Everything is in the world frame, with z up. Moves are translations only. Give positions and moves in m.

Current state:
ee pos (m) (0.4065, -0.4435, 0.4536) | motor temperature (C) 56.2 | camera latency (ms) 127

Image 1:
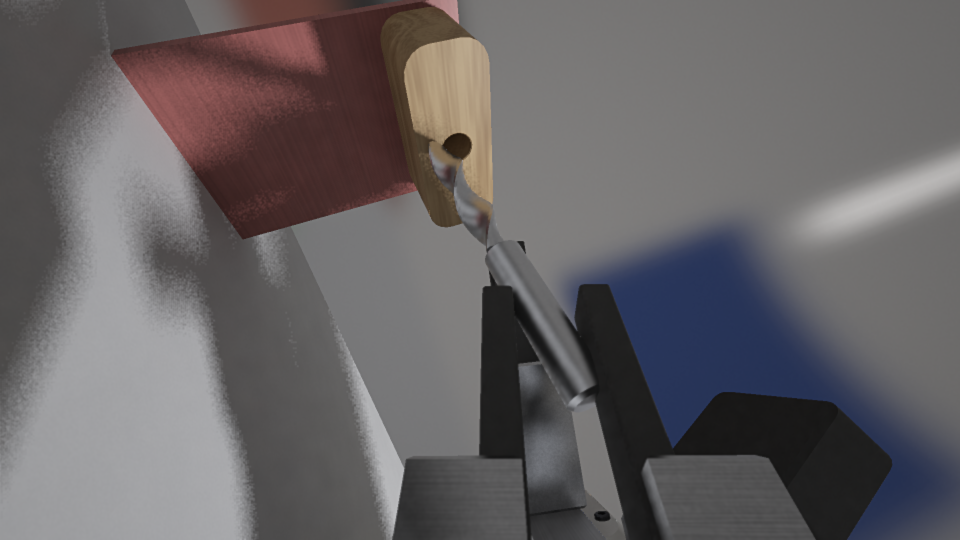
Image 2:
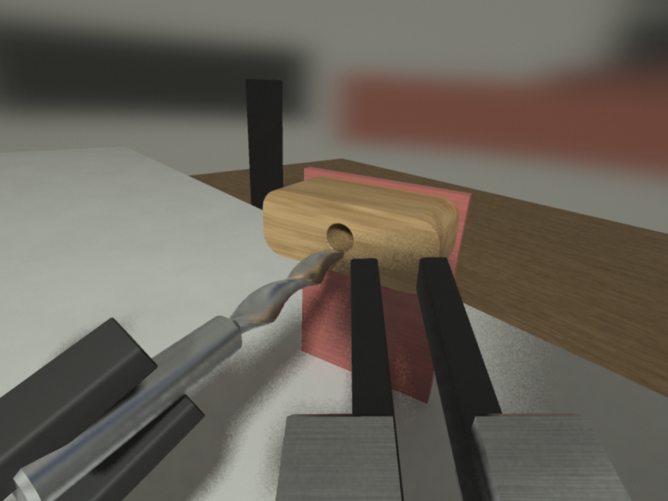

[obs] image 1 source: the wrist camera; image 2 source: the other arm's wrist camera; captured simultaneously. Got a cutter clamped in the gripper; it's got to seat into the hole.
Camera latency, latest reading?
127 ms

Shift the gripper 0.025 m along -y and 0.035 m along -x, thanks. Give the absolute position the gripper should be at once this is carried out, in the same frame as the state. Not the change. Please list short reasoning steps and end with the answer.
Now at (0.4065, -0.4435, 0.4536)
Move by (-0.0350, -0.0250, 0.0000)
x: 0.4065 - 0.0350 = 0.3715
y: -0.4435 - 0.0250 = -0.4685
z: 0.4536 + 0.0000 = 0.4536
Answer: (0.3715, -0.4685, 0.4536)
